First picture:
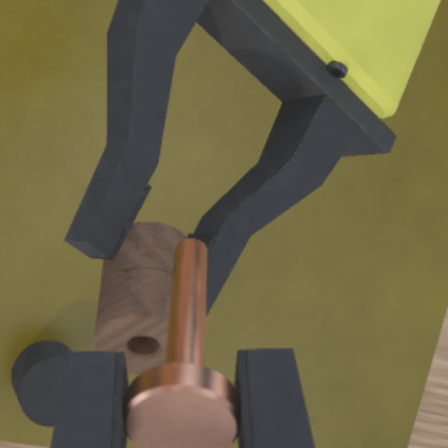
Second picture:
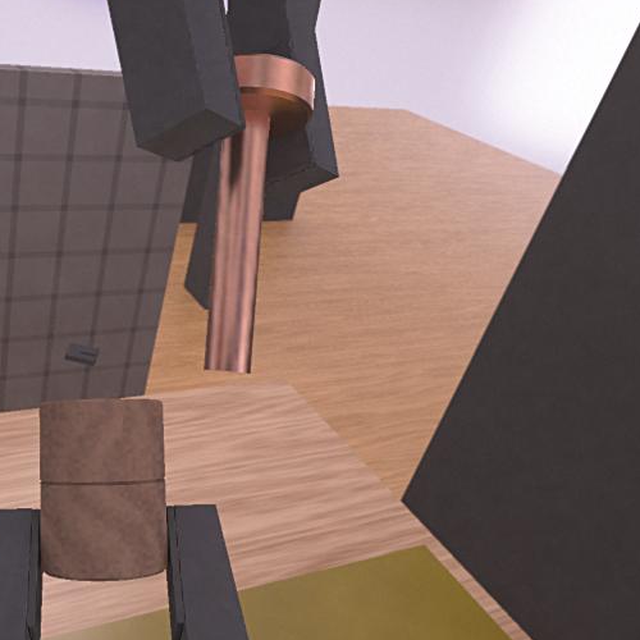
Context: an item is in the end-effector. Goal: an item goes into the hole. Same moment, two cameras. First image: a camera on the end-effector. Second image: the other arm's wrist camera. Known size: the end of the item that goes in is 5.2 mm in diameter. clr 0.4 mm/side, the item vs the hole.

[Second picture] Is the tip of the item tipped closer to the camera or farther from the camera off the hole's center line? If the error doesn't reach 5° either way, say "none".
none
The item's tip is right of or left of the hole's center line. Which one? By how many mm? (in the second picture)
16 mm right
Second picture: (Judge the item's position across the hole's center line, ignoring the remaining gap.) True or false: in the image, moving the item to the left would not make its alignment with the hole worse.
True
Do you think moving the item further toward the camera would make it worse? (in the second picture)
Yes
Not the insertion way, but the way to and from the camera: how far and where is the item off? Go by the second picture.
24 mm too close to the camera
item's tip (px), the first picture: (191, 251)
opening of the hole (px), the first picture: (143, 347)
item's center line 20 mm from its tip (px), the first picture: (185, 345)
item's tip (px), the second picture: (226, 372)
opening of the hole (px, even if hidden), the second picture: (101, 402)
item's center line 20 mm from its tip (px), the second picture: (240, 198)
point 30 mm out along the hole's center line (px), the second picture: (96, 206)
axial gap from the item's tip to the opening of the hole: 2 mm
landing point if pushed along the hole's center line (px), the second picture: (227, 387)
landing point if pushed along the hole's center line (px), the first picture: (191, 243)
